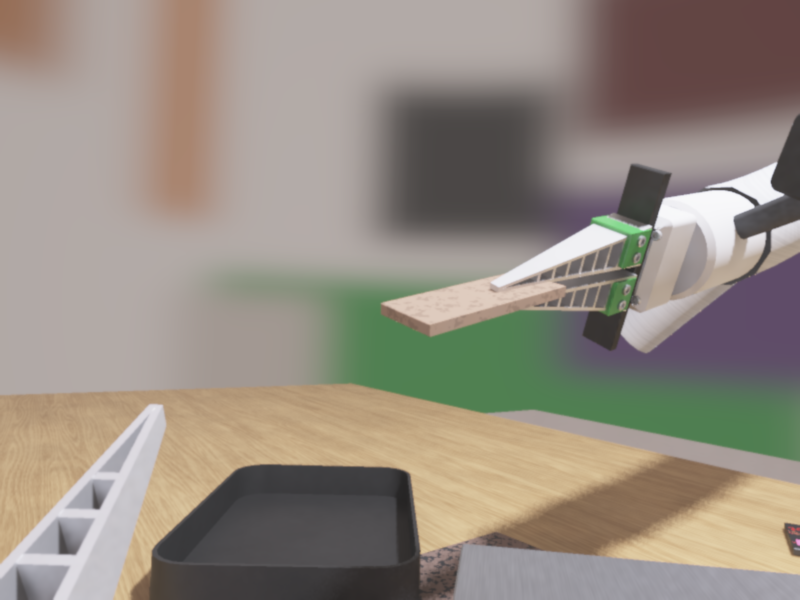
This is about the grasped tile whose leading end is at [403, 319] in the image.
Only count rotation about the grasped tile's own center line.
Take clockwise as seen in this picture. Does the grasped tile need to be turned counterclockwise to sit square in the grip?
no
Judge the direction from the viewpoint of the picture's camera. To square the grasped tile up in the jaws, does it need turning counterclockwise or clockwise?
clockwise
